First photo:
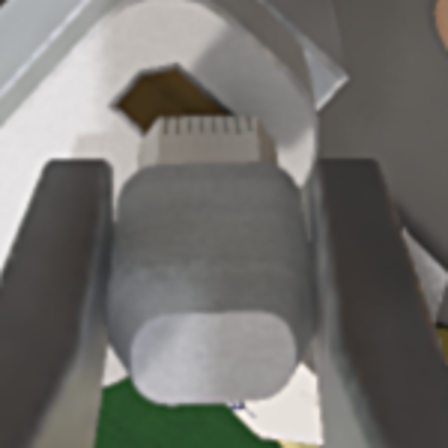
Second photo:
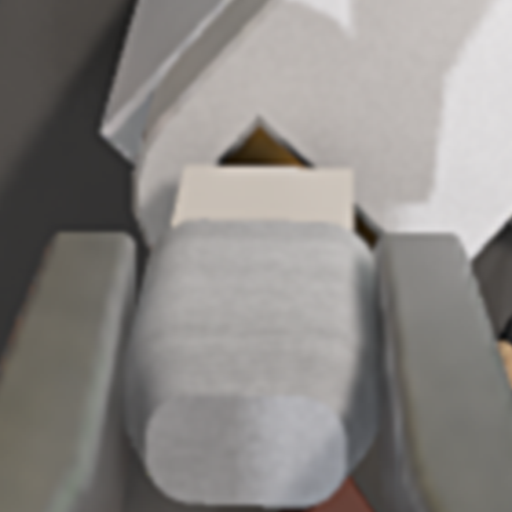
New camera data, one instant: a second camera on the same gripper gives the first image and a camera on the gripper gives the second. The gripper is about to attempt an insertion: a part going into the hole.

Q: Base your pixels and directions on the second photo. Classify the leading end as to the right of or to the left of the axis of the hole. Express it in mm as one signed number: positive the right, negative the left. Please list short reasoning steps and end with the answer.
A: Leading end at [268, 207], hole at [292, 211]
Gap along the axis ≈ 2.3 mm
Pushed straight in, it lands at [268, 195]
Its miss has a component of 24.0 px to the left
Scale that way ≈ 9.4 px/mm
Offset = 24.0 / 9.4 = 2.6 mm
Answer: -2.6

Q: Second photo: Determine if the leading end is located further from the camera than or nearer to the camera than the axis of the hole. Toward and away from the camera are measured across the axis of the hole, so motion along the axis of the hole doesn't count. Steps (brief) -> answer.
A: The second photo: leading end at [268, 207], hole at [292, 211]
The first photo: leading end at [207, 149], hole at [188, 125]
Let g be the gap along the axis, d the offset away from the second photo's camera, and s the offset to the right in the second photo
s ≈ -2.6 mm
In the second photo it looks -0.4 mm out along the axis: 0.49 g + 0.87 d + 0.01 s = -0.4
In the first photo it looks 2.5 mm out along the axis: 0.48 g - 0.88 d + 0.02 s = 2.5
Solving: g = 2.2 mm, d = -1.7 mm
Answer: nearer

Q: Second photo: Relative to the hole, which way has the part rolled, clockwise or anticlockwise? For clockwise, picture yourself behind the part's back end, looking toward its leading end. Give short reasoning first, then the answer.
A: Across its leading end, its midline runs from [184, 205] to [352, 209]
Matched to the hole, that would run from [206, 149] to [329, 265]
So it's rolled about 43° anticlockwise
Answer: anticlockwise

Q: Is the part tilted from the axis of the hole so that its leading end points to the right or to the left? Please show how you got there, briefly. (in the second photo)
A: Leading end at [268, 207]
30 mm back along its center line: [250, 403]
If it were straight, that would be at [260, 405]
The difference has a component of 10.2 px to the left
At about 12.04 px/mm, that's 10.2 / 12.04 = 0.8 mm
Its back end leans asin(0.8 / 30) = 2° that way, so its leading end points to the right
Answer: right
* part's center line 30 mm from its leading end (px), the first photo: [212, 317]
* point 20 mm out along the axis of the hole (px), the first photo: [183, 223]
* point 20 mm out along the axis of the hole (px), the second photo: [291, 331]
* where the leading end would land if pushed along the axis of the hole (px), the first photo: [207, 139]

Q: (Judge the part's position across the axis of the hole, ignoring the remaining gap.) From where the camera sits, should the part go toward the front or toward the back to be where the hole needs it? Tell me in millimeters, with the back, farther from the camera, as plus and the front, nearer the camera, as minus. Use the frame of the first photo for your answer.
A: -1.7 mm

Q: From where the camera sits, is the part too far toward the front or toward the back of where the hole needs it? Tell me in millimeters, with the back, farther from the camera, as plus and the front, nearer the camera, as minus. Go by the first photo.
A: +1.7 mm
